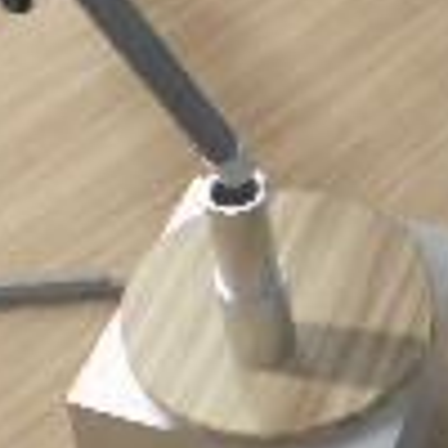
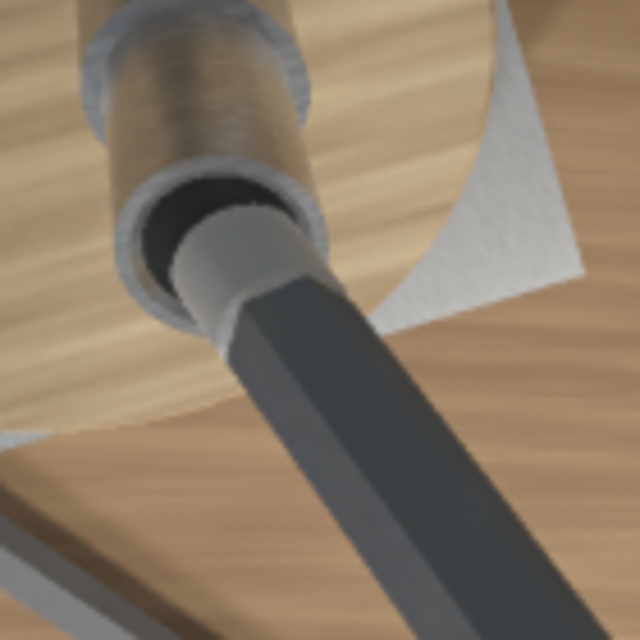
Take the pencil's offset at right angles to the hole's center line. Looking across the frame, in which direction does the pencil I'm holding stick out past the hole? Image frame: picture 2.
To the right.
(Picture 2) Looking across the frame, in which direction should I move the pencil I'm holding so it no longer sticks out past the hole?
To the left.
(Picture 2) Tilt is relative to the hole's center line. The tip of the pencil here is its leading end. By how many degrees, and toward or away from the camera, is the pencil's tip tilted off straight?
12 degrees, toward the camera.
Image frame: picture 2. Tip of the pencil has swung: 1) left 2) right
1
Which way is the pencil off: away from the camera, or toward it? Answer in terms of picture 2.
toward
